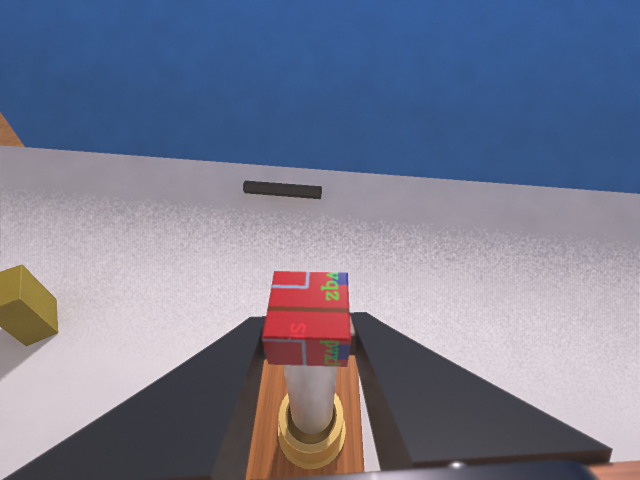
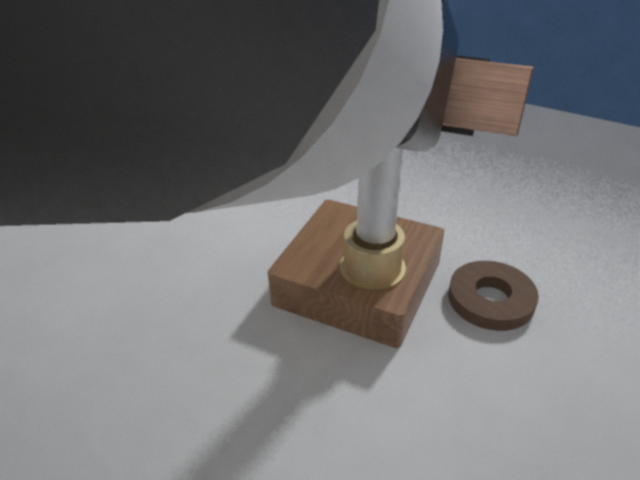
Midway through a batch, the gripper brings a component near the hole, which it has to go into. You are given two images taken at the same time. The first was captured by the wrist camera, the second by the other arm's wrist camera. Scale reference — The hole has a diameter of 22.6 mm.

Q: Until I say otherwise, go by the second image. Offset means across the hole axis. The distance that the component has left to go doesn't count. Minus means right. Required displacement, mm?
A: 0.8 mm
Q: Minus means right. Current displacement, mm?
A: -0.8 mm
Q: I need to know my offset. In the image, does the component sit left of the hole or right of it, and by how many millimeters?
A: Right of it, 0.8 mm
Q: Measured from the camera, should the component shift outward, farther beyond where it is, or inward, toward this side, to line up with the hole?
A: Inward
